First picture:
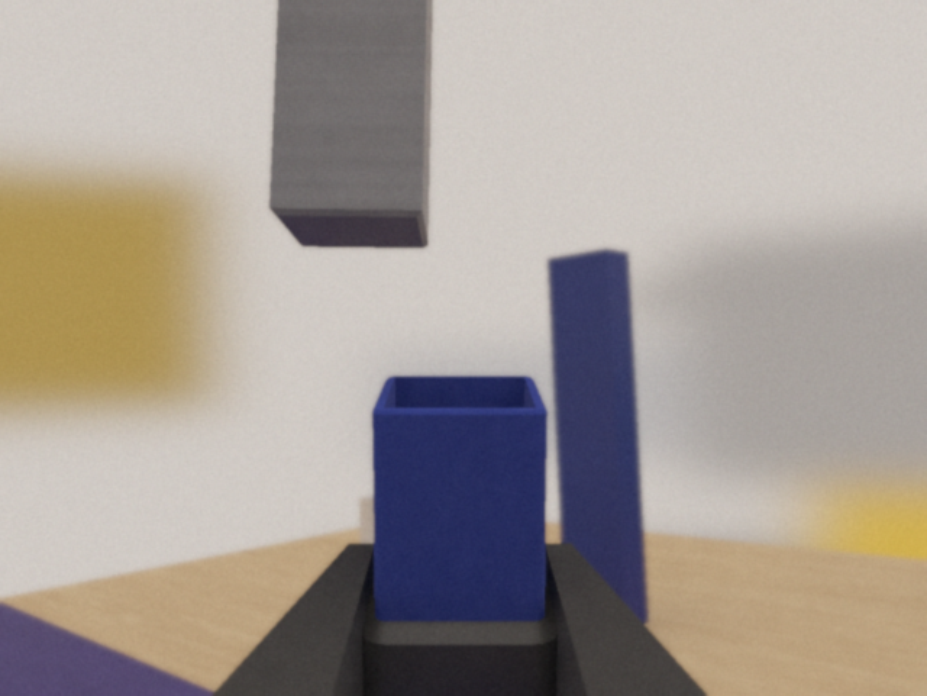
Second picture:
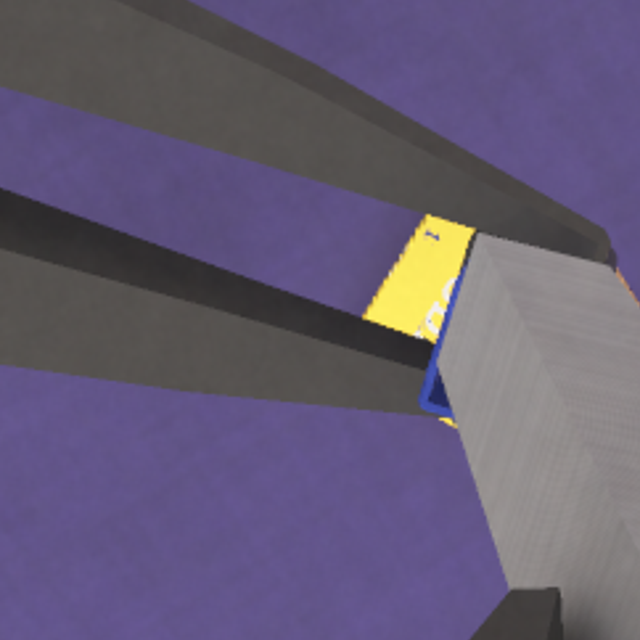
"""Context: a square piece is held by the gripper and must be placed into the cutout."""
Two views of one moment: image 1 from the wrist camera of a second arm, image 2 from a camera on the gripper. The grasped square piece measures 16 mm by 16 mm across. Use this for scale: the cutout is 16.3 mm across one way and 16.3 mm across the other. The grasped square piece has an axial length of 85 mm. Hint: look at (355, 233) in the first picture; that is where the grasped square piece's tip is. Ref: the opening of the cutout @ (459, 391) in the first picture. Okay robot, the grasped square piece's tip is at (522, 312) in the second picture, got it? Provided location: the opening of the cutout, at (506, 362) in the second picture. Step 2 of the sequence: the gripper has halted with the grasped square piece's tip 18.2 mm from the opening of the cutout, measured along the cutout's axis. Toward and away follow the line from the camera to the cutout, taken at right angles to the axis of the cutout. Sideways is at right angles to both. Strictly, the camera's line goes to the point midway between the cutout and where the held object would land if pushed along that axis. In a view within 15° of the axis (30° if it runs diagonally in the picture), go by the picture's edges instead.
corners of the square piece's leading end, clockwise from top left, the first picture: (275, 215), (417, 217), (423, 248), (302, 247)
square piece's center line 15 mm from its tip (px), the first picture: (359, 106)
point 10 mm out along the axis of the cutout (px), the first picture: (459, 305)
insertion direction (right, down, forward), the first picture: [0.00, 0.99, 0.16]
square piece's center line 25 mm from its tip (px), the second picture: (564, 392)
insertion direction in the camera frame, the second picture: [-0.02, -0.17, 0.99]
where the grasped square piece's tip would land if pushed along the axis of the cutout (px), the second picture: (536, 278)
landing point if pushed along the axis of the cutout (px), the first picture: (358, 390)
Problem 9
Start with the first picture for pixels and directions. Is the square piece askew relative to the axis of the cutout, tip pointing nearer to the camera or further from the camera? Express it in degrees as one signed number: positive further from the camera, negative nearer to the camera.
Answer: -16
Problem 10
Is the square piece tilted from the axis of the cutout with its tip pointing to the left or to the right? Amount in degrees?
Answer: left, 2°
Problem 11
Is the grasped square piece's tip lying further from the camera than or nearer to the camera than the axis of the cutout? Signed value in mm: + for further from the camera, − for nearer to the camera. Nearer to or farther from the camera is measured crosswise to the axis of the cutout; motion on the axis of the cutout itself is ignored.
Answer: 1.1
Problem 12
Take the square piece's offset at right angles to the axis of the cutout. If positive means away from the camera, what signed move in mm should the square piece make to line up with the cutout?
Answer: -1.1 mm
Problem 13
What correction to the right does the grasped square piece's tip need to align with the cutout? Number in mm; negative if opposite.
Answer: 11.8
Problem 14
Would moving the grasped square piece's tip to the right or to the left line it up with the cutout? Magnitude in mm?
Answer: right, 11.8 mm
